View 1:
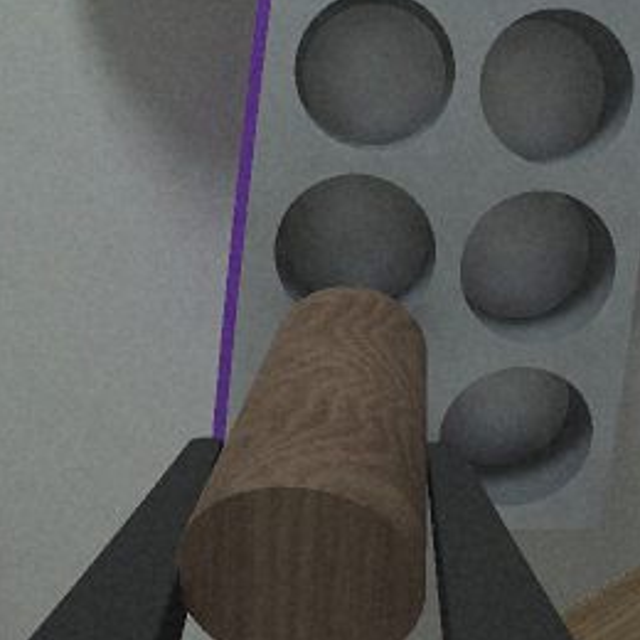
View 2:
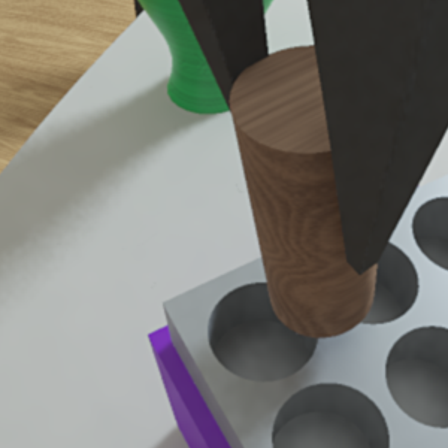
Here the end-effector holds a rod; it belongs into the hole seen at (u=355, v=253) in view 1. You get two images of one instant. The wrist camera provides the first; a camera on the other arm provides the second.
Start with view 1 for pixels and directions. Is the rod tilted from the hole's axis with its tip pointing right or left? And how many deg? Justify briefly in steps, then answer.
Tip at (350, 357)
50 mm back along its center line: (323, 478)
If it were straight, that would be at (343, 443)
The difference has a component of 20.3 px left
At about 6.66 px/mm, that's 20.3 / 6.66 = 3.0 mm
Its rear end leans asin(3.0 / 50) = 3° that way, so its tip points right
Answer: Right, 3 degrees

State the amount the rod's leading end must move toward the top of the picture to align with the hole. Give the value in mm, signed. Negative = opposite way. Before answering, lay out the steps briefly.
Tip at (350, 357), hole at (355, 253)
Gap along the axis ≈ 10.2 mm
Pushed straight in, it lands at (351, 344)
Its miss has a component of 91.5 px toward the bottom of the picture
Scale that way ≈ 4.49 px/mm
Offset = 91.5 / 4.49 = 20.4 mm
Answer: 20.4

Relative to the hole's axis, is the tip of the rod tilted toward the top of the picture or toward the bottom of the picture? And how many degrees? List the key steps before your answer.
Tip at (350, 357)
50 mm back along its center line: (323, 478)
If it were straight, that would be at (343, 443)
The difference has a component of 36.0 px toward the bottom of the picture
At about 5.82 px/mm, that's 36.0 / 5.82 = 6.2 mm
Its rear end leans asin(6.2 / 50) = 7° that way, so its tip points toward the top of the picture
Answer: Up, 7 degrees
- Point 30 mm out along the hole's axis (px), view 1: (352, 279)
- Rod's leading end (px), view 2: (321, 290)
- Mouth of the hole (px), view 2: (368, 277)
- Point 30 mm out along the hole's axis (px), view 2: (386, 223)
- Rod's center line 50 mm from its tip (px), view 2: (315, 185)
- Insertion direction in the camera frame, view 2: [-0.04, 0.45, 0.89]
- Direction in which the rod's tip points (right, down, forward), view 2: [0.09, 0.43, 0.90]
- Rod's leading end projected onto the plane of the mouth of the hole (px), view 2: (318, 306)
